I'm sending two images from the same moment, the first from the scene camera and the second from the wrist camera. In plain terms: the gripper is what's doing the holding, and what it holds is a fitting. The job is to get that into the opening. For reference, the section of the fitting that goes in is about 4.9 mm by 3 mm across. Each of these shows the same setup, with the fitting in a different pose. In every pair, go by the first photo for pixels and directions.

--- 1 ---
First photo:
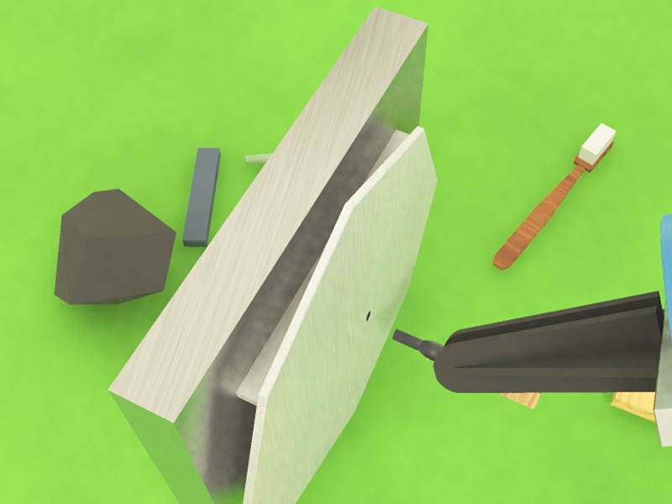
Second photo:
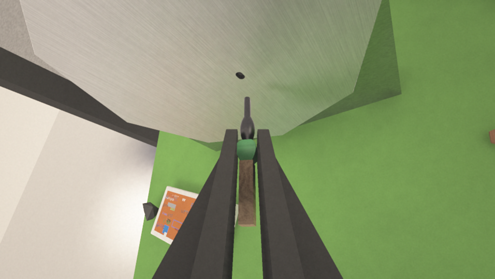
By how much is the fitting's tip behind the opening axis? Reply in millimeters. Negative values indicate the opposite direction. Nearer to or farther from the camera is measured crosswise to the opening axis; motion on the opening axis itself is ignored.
5.4

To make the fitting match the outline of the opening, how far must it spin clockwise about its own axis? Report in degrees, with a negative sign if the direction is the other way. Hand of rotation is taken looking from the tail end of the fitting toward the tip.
-26
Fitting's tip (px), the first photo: [394, 333]
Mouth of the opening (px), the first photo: [368, 315]

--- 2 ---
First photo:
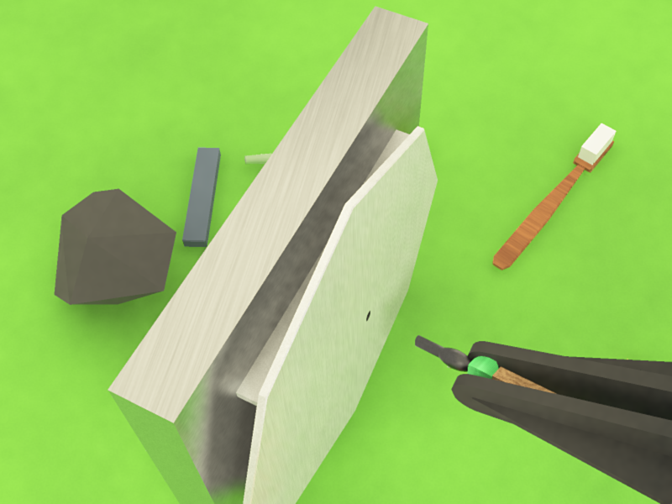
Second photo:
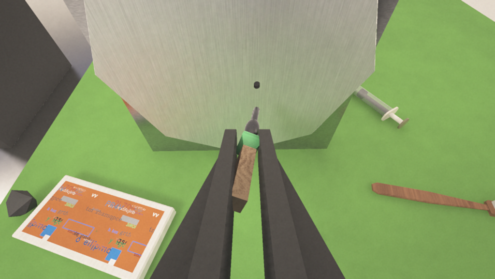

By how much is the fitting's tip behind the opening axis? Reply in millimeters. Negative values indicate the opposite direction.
-0.6
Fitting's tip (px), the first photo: [417, 340]
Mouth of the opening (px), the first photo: [368, 315]
